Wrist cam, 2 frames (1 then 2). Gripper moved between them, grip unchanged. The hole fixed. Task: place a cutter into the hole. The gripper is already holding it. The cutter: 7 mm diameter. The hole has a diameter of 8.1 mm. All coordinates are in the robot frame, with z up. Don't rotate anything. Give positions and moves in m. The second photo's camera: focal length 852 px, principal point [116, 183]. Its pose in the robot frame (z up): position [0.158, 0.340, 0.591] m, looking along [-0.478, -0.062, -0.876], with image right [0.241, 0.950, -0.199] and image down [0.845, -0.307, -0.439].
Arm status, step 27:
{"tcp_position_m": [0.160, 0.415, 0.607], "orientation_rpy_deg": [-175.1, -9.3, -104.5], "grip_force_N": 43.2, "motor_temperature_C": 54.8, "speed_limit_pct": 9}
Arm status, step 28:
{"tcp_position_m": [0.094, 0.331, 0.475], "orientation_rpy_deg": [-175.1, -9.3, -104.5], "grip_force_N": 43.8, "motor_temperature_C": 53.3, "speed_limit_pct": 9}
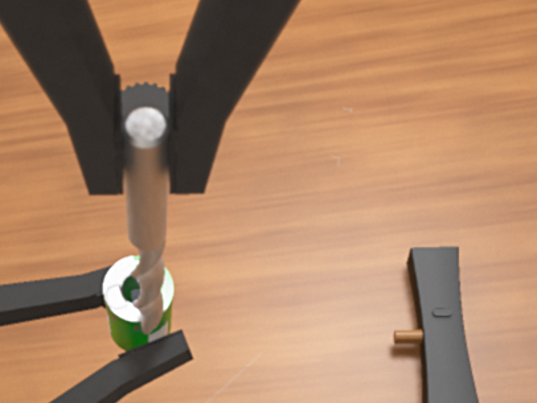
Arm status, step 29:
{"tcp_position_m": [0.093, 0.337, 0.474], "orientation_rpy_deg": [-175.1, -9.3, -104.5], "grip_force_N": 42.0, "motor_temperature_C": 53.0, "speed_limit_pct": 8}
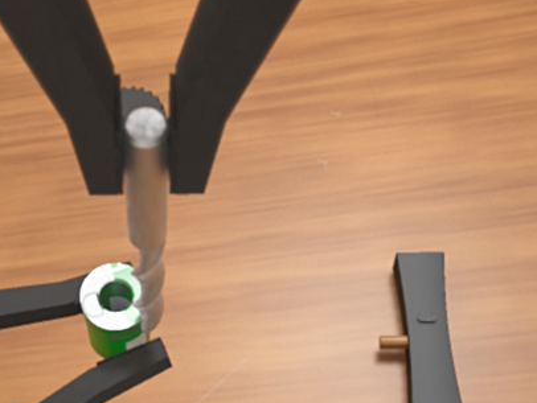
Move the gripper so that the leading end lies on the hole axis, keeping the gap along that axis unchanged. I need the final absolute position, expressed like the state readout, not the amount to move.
[0.085, 0.331, 0.475]

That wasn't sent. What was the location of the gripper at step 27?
[0.160, 0.415, 0.607]

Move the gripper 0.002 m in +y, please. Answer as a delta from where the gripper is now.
[0.000, 0.002, 0.000]
